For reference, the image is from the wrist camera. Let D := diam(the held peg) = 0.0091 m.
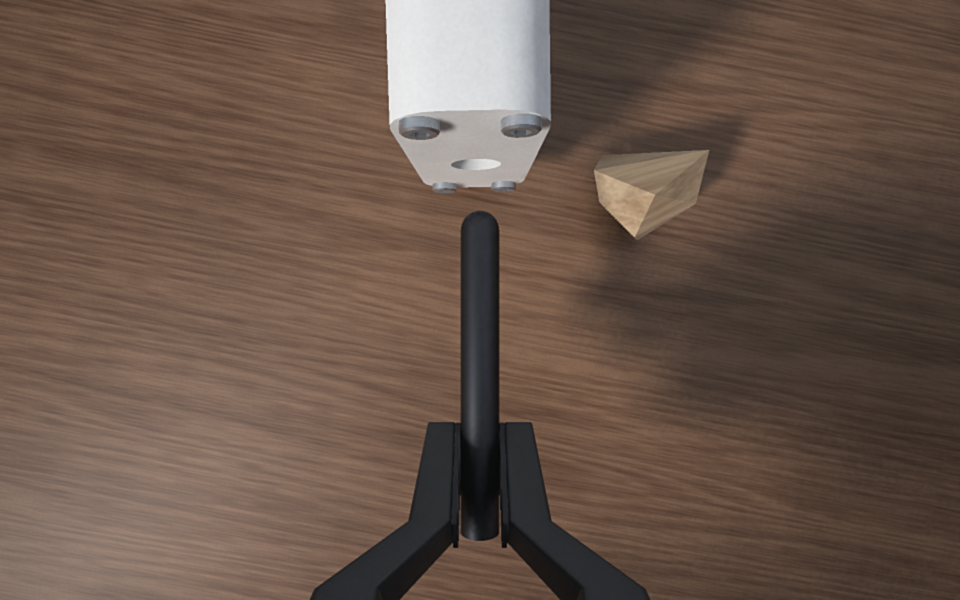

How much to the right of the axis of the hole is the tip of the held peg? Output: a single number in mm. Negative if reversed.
1
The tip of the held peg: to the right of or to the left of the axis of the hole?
right
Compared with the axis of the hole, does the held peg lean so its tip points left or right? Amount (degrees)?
right, 1°
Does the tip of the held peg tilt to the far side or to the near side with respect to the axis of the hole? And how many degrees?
far side, 4°
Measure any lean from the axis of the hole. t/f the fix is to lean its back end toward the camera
false
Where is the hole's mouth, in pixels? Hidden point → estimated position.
(475, 164)
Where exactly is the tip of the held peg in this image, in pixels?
(479, 211)
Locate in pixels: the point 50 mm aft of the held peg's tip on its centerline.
(479, 424)
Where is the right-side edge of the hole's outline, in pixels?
(500, 164)
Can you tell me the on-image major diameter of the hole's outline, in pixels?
50 px
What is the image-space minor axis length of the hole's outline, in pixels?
11 px
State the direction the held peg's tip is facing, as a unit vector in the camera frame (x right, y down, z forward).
[0.00, -1.00, 0.02]
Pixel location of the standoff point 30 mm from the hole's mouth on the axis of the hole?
(478, 292)
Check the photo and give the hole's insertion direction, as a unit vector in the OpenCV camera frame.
[-0.02, -1.00, -0.06]
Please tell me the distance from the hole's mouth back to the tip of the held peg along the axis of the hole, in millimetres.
11 mm
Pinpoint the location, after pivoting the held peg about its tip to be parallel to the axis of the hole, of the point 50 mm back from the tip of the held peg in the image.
(484, 420)
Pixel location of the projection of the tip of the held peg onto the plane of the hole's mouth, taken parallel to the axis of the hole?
(478, 164)
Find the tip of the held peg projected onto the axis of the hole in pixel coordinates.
(476, 211)
